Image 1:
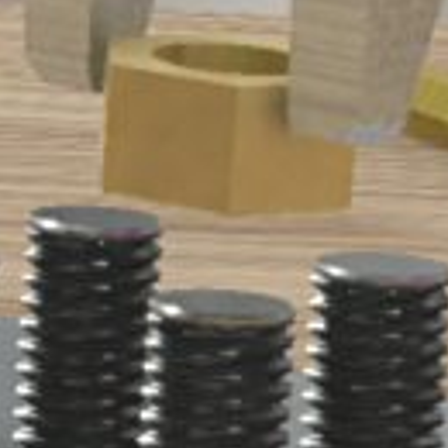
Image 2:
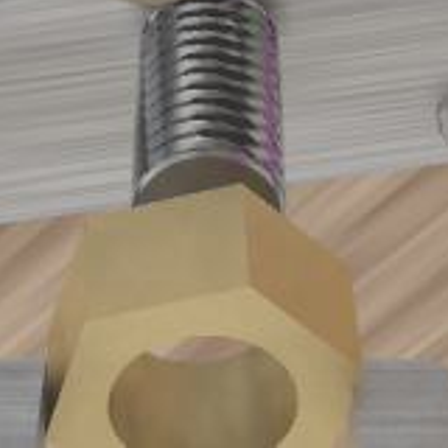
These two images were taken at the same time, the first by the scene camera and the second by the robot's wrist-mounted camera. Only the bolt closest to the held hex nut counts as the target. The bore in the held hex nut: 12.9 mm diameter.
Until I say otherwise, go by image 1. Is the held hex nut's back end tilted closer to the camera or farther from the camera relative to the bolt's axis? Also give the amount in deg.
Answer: Closer, 3°
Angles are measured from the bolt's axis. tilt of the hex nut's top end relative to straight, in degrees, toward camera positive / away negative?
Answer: +3°
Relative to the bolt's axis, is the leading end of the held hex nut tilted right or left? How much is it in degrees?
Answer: Left, 1°
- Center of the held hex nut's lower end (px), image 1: (222, 187)
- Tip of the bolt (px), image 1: (222, 301)
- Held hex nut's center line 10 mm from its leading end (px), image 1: (232, 61)
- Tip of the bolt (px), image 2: (208, 213)
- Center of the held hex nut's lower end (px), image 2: (197, 296)
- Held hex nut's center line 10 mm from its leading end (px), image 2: (203, 403)
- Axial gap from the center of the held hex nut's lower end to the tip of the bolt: 8.8 mm
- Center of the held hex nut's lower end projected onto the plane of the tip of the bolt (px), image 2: (198, 212)
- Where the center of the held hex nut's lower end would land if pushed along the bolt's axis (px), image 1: (216, 299)
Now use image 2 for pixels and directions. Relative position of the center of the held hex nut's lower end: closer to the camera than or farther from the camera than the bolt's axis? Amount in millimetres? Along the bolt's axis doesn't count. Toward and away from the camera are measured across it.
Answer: Closer, 0.1 mm
